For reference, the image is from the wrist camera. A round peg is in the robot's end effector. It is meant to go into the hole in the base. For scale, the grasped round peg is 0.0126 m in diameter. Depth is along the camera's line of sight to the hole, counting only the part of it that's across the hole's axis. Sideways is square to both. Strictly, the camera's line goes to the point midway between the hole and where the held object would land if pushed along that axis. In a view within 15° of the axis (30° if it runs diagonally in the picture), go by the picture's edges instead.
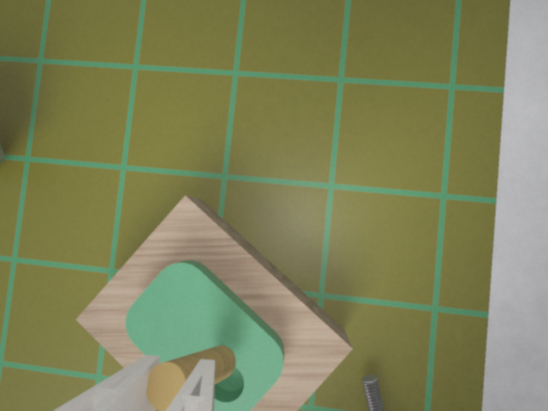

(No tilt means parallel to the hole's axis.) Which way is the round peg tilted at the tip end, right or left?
Right
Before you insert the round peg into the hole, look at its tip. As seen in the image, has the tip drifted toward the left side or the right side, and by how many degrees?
The right side, 13 degrees
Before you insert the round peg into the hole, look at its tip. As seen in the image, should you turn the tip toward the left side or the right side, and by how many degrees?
The left side, 13 degrees
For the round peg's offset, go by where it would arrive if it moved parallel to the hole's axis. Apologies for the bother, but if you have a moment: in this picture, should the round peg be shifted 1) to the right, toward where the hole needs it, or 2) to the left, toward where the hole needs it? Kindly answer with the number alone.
1
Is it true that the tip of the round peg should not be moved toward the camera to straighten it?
No
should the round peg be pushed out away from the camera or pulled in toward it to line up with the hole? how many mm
pushed out away from the camera, 10 mm
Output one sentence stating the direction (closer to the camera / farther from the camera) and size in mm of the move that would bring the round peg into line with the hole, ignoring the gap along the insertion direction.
Move it 10 mm farther from the camera.
